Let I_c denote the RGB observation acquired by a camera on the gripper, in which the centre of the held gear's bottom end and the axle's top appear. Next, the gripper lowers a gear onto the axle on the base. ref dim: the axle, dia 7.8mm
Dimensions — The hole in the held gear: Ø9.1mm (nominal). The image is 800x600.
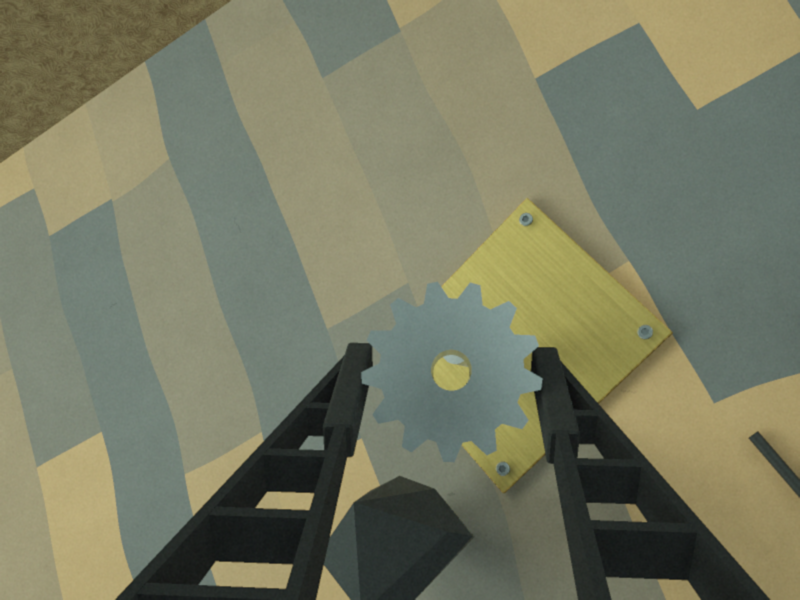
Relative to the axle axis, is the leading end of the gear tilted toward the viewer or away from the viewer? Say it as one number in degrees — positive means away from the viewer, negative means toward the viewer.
19

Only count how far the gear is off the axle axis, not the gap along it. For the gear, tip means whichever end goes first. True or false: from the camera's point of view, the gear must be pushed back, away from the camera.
True

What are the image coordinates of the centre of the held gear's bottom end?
[451, 373]

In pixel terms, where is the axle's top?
[455, 349]

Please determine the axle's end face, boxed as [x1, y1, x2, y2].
[441, 334, 469, 363]

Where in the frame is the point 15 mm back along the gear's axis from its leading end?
[451, 371]

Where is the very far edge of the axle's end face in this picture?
[441, 346]

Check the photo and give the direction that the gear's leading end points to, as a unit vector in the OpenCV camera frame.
[0.05, 0.13, 0.99]

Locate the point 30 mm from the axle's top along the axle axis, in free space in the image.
[412, 337]

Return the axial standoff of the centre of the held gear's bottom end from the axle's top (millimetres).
9 mm

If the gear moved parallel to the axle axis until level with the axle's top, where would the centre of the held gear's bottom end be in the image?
[462, 375]

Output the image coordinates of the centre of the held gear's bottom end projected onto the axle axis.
[444, 346]
